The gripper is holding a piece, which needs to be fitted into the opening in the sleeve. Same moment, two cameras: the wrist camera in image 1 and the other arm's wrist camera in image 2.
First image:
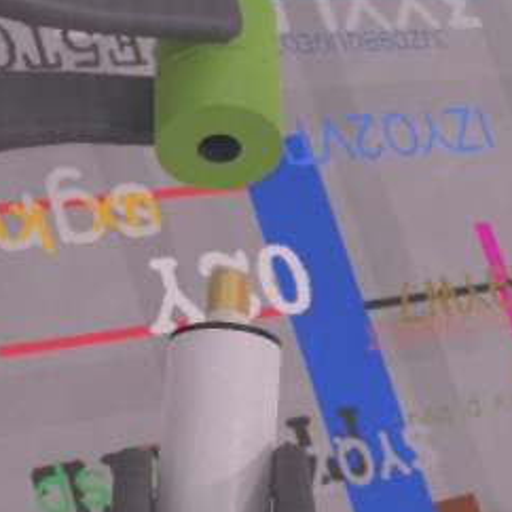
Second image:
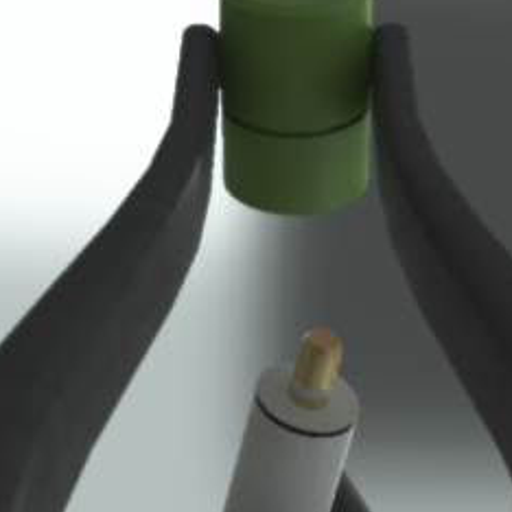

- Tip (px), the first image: (230, 275)
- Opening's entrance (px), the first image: (219, 149)
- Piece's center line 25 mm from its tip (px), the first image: (214, 481)
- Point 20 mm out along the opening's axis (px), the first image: (222, 277)
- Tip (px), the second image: (324, 338)
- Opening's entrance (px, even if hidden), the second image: (295, 176)
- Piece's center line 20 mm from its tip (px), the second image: (286, 472)
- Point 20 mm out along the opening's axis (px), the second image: (295, 324)
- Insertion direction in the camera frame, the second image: [0.00, -0.93, -0.37]
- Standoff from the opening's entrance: 22 mm
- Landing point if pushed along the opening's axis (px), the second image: (325, 176)
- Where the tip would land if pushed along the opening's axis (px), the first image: (226, 131)

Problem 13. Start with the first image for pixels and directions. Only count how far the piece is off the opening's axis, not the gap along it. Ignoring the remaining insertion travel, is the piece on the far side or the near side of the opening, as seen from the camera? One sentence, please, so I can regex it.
It is on the near side.

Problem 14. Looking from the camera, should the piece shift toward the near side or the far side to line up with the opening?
Far side

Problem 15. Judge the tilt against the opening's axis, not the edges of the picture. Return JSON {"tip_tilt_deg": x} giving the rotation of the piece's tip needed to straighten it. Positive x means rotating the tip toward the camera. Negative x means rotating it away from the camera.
{"tip_tilt_deg": -12}

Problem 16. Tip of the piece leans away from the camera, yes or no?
No

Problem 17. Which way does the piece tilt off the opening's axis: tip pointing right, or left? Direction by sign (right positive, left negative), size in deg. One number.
6
